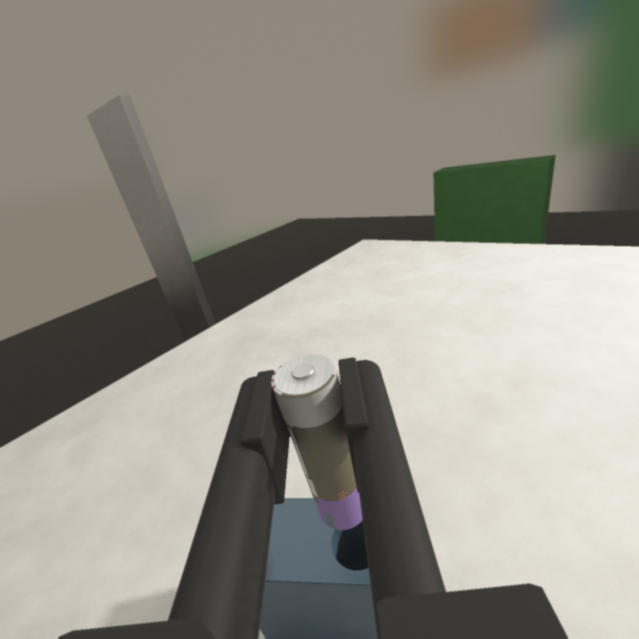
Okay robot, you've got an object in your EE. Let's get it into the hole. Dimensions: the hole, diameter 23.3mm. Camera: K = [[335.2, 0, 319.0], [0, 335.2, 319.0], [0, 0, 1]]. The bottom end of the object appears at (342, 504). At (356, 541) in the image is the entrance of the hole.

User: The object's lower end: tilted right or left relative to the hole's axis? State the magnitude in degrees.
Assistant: 2° right
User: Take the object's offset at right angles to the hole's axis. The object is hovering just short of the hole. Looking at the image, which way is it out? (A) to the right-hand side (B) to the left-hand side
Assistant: B
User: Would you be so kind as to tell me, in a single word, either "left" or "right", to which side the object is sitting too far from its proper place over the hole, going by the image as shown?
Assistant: left
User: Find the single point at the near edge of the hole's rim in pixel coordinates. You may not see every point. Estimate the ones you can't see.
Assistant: (363, 569)
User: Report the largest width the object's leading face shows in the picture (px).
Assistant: 51
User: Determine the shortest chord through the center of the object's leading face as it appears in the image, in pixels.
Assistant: 48
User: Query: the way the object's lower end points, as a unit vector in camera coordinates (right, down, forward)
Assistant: [0.21, 0.85, 0.48]
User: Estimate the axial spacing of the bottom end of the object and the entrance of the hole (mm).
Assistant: 27.6
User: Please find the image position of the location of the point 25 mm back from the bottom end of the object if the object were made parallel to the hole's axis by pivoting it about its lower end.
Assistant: (333, 463)
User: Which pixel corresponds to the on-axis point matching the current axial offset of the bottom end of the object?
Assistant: (347, 503)
